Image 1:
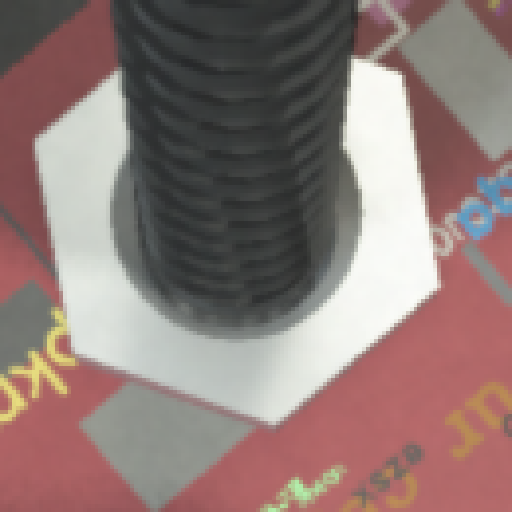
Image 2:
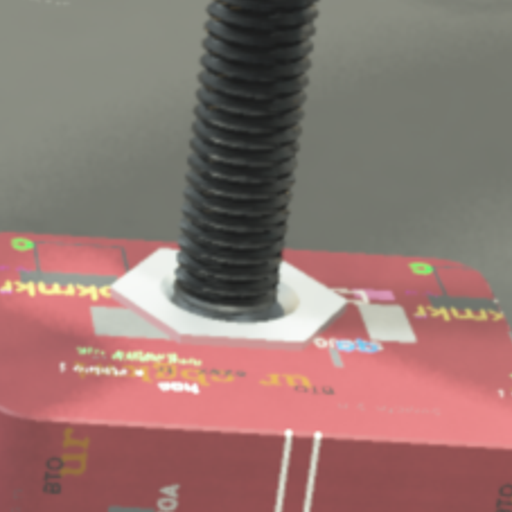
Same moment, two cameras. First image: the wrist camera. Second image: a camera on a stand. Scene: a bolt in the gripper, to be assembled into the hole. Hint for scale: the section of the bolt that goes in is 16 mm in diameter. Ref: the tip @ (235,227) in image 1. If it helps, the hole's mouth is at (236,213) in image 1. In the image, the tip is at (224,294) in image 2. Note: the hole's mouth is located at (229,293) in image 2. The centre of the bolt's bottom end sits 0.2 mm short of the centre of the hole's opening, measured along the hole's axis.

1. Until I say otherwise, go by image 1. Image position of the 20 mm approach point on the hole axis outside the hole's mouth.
(236,30)
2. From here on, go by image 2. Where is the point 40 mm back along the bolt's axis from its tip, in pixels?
(258,37)
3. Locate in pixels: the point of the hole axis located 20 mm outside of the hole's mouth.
(246,168)
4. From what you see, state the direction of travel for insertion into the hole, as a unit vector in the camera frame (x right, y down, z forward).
[-0.06, 0.91, 0.41]
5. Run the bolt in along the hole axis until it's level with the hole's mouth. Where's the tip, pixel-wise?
(224,295)
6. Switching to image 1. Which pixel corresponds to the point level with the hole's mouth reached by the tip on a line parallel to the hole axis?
(235,228)
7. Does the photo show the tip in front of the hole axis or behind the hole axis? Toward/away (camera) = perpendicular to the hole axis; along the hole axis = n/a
in front
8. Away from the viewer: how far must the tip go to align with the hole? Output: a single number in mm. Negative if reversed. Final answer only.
+1
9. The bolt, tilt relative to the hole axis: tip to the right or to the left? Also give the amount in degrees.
0°
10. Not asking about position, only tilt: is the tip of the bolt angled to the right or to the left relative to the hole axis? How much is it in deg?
0°
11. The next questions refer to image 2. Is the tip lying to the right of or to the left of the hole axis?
left
